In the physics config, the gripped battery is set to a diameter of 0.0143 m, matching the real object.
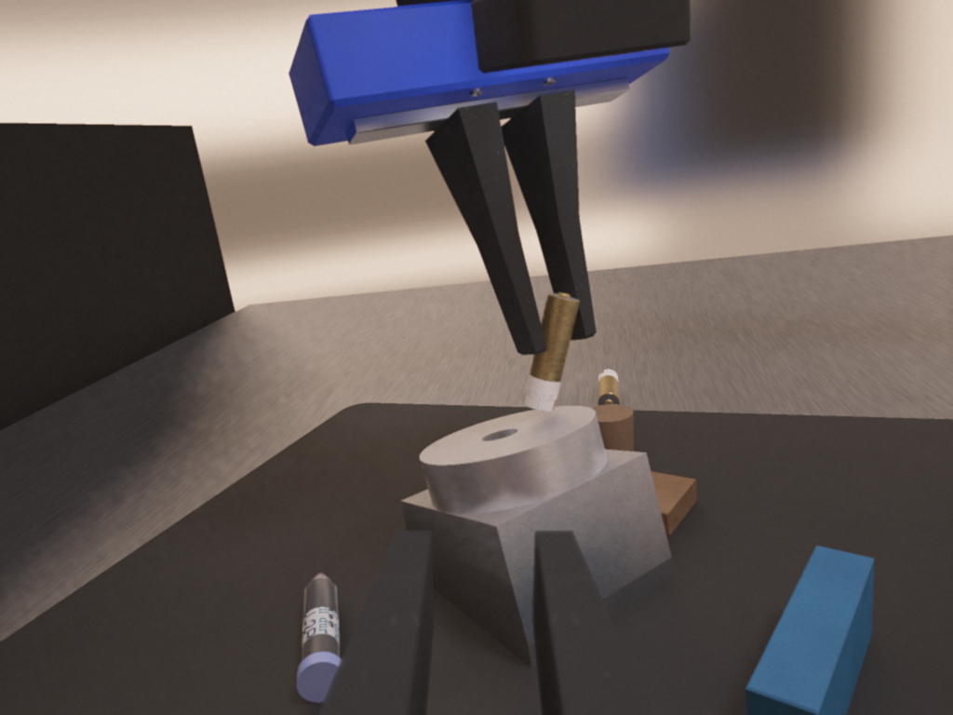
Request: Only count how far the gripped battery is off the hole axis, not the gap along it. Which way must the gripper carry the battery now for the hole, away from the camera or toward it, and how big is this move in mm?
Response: Toward the camera, 17 mm.
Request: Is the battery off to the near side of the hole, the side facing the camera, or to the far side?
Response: far
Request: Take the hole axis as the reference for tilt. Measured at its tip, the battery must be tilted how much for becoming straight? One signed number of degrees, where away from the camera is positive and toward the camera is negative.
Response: -7°
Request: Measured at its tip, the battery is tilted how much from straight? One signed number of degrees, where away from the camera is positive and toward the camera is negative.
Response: +7°
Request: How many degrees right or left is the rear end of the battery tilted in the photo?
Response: 26° right.
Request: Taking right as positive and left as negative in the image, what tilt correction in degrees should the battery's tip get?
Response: 26°
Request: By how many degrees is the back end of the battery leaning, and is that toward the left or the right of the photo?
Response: 26°, toward the right.
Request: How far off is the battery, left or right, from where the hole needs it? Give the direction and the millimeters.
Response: 19 mm right
